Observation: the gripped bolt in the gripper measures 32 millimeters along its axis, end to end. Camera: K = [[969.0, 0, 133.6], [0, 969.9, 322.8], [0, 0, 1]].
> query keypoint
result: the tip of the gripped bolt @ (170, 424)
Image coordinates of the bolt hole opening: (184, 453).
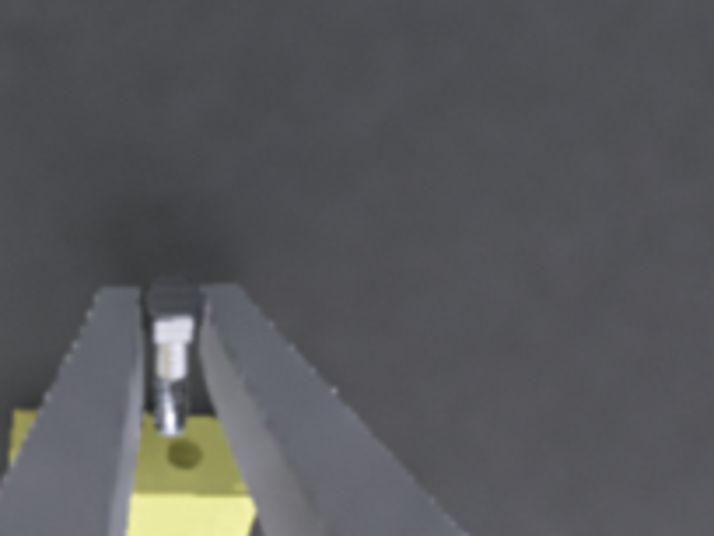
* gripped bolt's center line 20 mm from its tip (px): (171, 349)
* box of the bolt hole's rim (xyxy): [165, 438, 202, 469]
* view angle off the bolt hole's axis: 37°
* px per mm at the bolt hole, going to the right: 5.3
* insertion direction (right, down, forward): [-0.09, 0.69, 0.72]
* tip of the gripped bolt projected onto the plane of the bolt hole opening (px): (162, 463)
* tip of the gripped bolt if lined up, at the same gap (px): (192, 414)
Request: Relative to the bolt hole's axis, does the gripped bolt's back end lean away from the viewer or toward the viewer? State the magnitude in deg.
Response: toward, 1°
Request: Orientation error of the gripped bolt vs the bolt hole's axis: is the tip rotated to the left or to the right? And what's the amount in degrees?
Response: right, 6°
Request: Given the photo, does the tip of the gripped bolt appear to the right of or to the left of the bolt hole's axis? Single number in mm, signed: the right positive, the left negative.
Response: -4
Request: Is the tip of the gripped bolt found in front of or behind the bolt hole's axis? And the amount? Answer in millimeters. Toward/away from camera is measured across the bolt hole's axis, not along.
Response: in front, 3 mm
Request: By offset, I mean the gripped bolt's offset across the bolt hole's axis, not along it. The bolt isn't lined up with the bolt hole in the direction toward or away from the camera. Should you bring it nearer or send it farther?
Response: Farther
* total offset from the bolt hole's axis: 5 mm
